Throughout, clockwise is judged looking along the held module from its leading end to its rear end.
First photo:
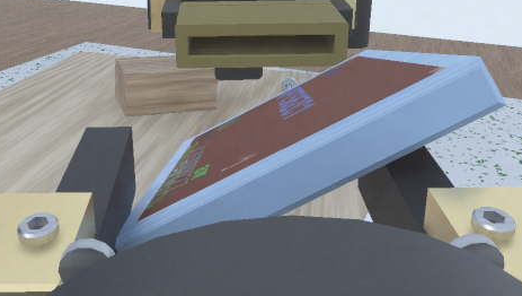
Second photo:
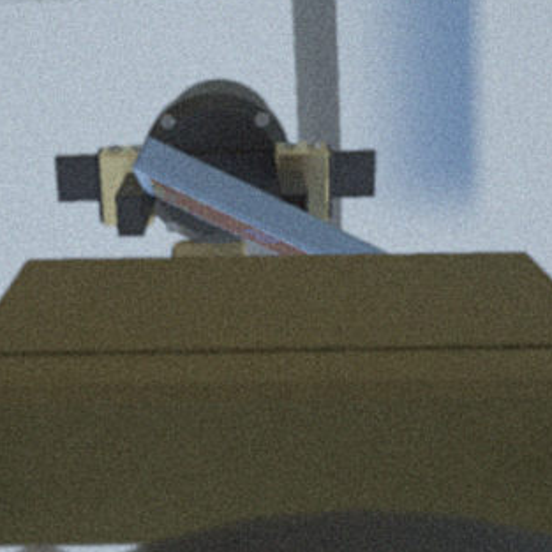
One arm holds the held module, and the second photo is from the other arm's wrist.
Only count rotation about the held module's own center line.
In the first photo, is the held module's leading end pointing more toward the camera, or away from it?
Away
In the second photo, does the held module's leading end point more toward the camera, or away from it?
Toward
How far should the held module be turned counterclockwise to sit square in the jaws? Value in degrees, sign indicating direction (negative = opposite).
26
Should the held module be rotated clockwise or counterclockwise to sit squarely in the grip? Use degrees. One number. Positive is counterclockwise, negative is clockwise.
26
